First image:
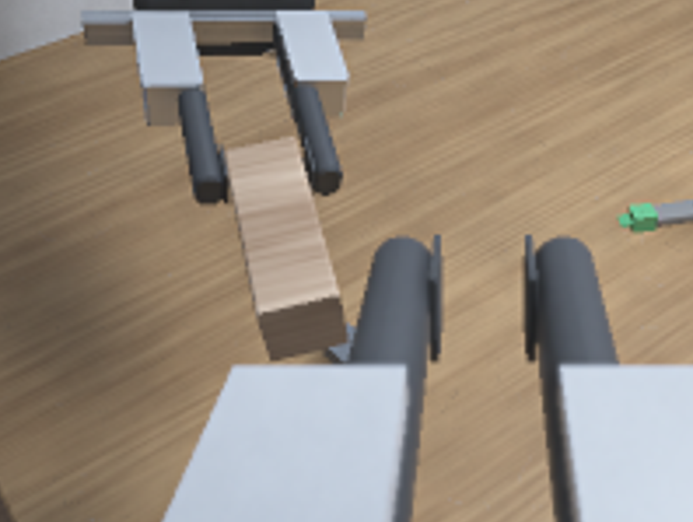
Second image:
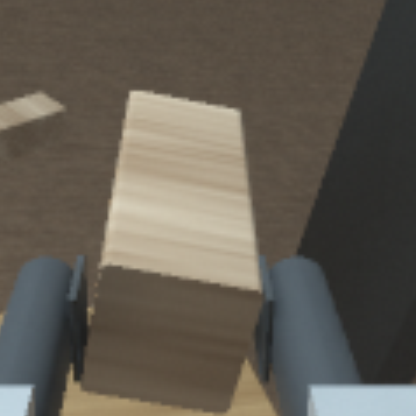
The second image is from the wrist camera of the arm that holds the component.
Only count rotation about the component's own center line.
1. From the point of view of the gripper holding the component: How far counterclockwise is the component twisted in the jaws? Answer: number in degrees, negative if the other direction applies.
-11
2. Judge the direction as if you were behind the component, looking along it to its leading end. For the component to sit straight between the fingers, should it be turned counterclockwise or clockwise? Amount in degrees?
counterclockwise, 11 deg
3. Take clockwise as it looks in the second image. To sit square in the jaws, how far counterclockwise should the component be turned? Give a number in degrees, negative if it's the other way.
11
